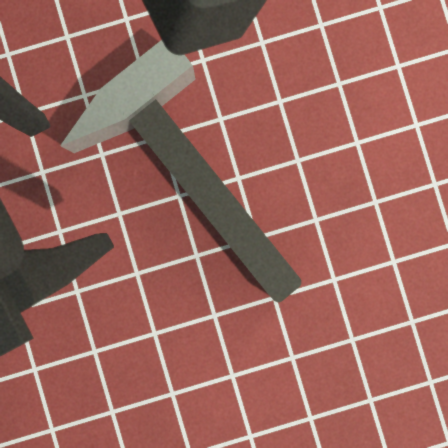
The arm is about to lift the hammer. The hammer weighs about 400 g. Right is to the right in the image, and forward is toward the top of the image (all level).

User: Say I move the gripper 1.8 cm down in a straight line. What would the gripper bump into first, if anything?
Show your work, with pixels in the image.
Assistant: Path of the gripper's tip: (68, 184) to (79, 188)
Height above the table: 5.3 cm to 3.5 cm
Nothing is in the way.
Answer: Nothing
